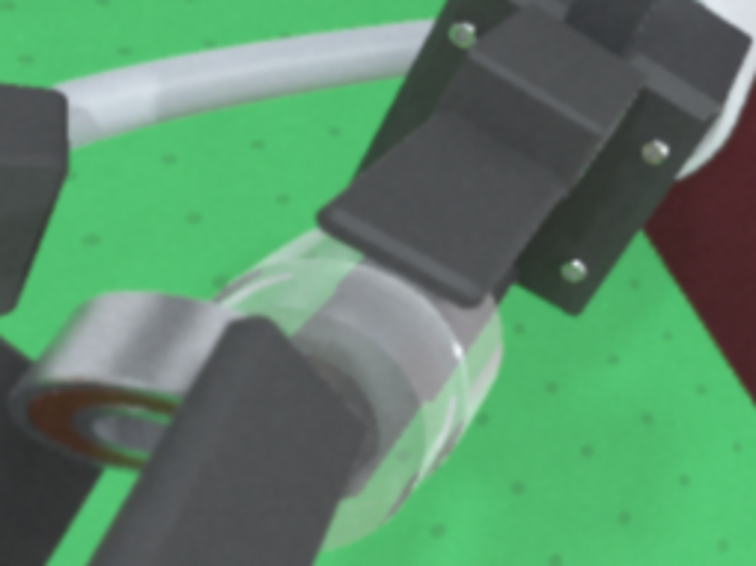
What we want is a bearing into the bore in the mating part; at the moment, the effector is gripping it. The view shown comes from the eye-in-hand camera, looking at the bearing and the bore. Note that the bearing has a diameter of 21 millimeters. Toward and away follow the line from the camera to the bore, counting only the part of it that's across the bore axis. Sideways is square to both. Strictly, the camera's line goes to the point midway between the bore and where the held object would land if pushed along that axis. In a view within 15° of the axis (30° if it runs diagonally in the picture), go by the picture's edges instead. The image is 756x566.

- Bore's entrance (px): (282, 433)
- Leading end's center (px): (194, 351)
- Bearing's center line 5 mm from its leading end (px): (165, 399)
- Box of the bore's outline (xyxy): [183, 349, 379, 514]
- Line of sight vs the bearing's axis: 66.1°
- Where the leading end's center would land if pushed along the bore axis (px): (264, 299)
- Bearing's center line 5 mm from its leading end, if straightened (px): (159, 378)
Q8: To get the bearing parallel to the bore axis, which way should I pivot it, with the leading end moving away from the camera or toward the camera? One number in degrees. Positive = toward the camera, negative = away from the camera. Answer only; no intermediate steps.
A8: -24.9
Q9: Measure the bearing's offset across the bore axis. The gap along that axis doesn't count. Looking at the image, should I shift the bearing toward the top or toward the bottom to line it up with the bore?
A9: Shift it toward the bottom of the image.
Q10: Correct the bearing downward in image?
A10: Yes
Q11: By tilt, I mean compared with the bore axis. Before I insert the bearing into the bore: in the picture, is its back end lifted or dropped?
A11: Dropped
